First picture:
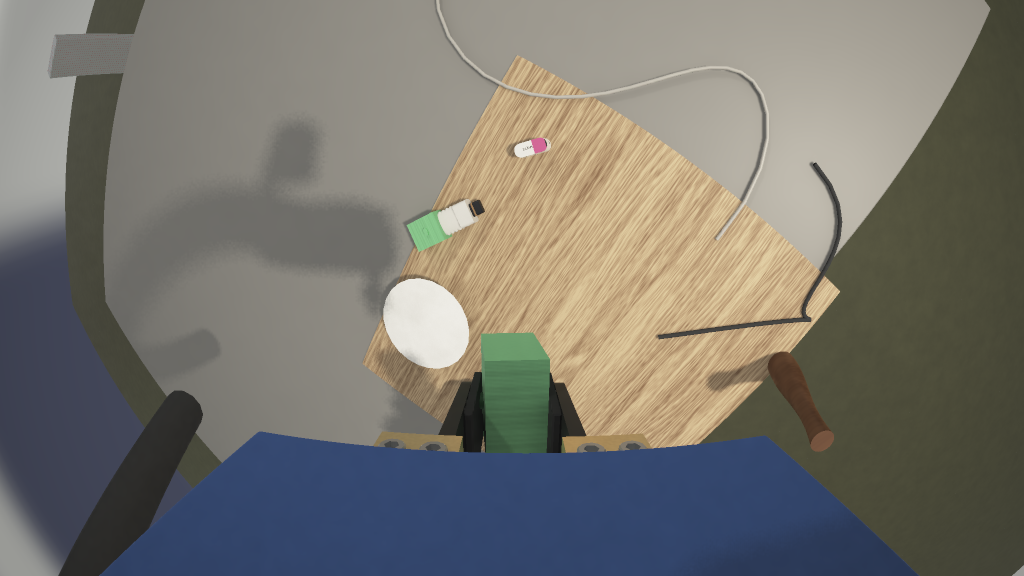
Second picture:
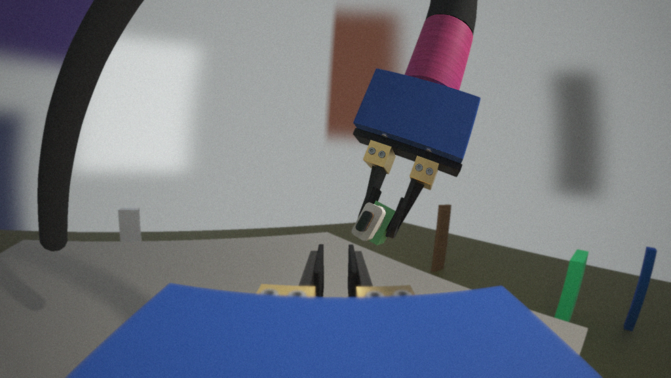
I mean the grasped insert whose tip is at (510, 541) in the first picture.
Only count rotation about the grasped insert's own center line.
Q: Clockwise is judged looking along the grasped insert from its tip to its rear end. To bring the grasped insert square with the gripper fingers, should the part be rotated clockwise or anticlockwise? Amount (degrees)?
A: Anticlockwise, 6°
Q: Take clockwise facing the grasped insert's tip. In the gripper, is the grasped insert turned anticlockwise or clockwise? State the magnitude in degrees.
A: Clockwise, 6°
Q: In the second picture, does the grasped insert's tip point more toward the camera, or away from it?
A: Toward
